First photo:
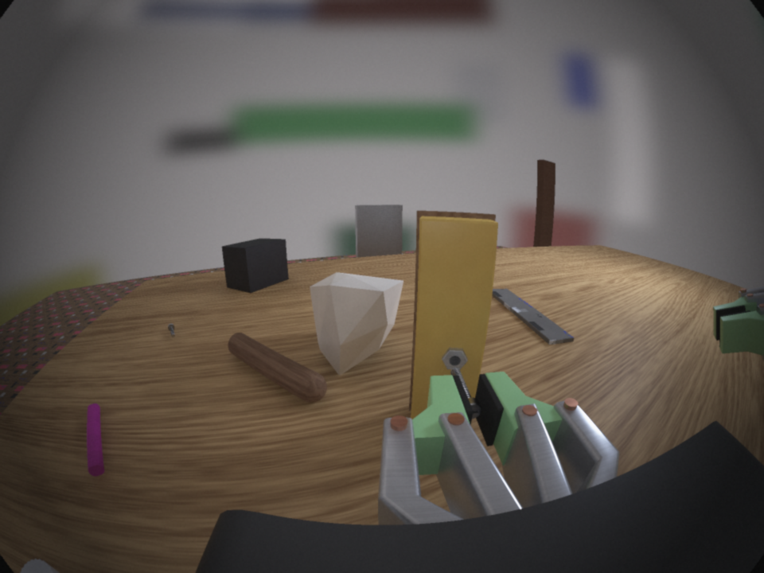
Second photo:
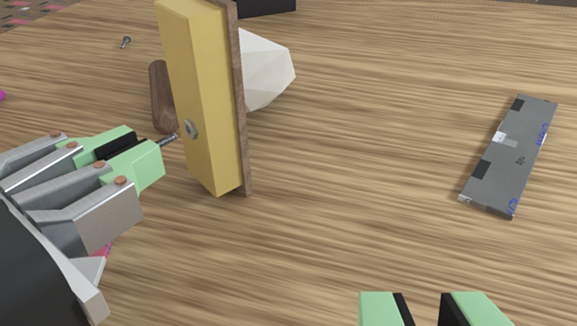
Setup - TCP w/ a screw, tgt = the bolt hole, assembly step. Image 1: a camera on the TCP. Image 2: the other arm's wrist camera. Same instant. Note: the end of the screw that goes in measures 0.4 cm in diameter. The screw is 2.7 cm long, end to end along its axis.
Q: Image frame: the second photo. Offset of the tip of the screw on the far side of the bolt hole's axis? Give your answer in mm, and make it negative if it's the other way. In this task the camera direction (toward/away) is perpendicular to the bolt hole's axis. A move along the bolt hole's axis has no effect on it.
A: +0.4
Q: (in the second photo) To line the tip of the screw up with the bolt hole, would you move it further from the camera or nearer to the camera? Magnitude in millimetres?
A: 0.4 mm nearer
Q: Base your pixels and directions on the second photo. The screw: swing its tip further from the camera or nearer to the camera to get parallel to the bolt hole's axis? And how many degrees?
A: 9 degrees nearer
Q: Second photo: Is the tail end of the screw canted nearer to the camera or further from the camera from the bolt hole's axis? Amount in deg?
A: 9 degrees nearer
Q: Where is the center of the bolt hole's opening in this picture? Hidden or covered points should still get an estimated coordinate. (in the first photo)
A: (454, 360)
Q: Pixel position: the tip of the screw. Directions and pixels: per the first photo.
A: (455, 371)
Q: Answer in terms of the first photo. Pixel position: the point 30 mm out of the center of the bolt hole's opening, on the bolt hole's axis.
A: (457, 404)
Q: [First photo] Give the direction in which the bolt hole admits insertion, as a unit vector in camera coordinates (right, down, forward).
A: [0.19, -0.29, 0.94]
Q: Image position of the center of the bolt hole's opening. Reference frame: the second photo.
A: (188, 130)
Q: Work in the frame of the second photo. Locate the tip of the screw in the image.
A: (174, 136)
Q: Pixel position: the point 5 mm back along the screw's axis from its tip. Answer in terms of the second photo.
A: (166, 140)
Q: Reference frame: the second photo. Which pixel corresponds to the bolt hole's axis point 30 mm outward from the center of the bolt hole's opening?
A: (132, 152)
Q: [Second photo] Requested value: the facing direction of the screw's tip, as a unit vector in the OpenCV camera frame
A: [0.63, -0.47, 0.62]
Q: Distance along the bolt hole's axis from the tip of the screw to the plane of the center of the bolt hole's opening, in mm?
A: 7.6 mm
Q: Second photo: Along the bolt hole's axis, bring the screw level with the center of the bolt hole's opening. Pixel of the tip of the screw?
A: (188, 130)
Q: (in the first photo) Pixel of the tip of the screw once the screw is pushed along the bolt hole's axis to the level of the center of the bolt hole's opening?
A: (454, 361)
